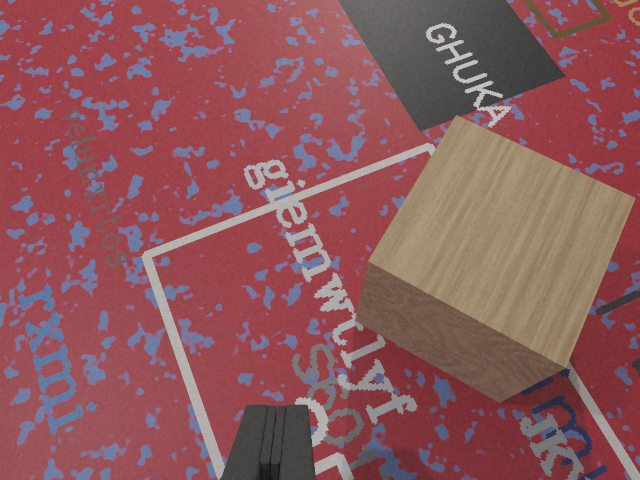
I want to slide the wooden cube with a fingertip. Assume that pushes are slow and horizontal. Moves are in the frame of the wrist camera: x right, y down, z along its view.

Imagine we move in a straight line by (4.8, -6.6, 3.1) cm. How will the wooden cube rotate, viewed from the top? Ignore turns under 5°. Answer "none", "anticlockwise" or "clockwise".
clockwise

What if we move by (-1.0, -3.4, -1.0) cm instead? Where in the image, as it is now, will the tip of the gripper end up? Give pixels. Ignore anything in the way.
(231, 305)

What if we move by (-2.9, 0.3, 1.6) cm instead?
(180, 423)
